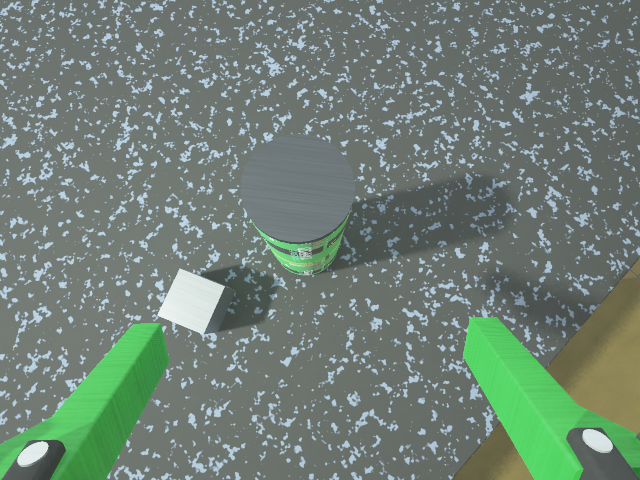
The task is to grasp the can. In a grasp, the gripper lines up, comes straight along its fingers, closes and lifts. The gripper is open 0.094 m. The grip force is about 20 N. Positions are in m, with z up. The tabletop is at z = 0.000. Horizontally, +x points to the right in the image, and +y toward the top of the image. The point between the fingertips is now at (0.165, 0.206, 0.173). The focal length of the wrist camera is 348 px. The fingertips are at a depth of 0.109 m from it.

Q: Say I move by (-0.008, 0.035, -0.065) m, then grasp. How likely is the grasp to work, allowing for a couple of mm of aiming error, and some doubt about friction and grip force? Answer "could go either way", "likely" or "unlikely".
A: unlikely

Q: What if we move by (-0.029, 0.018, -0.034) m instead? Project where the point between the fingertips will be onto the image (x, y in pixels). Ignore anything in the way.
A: (246, 291)

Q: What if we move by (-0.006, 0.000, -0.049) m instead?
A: (303, 333)
